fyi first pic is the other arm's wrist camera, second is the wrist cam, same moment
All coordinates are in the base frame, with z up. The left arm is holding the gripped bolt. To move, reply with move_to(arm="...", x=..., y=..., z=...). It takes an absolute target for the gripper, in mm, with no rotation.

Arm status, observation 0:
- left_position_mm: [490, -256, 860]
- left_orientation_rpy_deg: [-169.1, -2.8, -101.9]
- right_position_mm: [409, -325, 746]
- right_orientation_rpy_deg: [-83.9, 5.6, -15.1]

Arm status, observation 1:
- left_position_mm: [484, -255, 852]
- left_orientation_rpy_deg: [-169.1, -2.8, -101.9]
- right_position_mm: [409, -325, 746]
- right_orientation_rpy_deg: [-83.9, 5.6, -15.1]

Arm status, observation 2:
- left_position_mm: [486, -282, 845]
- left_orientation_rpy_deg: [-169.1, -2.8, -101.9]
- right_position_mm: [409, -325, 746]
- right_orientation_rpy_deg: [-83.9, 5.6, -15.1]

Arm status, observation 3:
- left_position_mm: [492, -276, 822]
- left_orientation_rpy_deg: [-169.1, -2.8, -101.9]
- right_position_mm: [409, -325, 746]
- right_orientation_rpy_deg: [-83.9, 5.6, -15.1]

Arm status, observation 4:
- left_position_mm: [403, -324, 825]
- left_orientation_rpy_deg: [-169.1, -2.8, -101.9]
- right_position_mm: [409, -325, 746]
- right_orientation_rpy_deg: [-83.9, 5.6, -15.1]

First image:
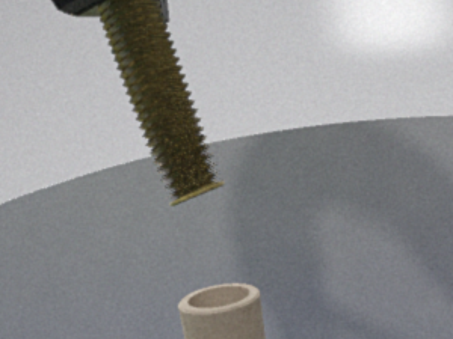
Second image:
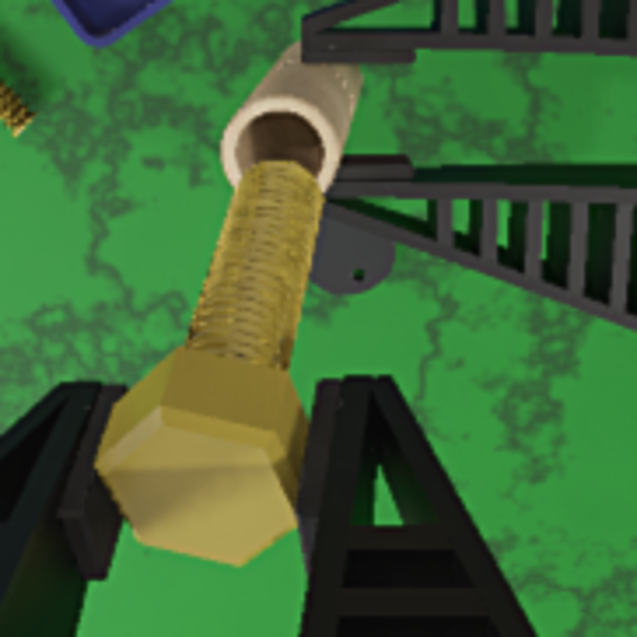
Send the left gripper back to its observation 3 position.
move_to(arm="left", x=492, y=-276, z=822)

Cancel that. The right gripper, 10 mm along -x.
move_to(arm="right", x=399, y=-325, z=746)
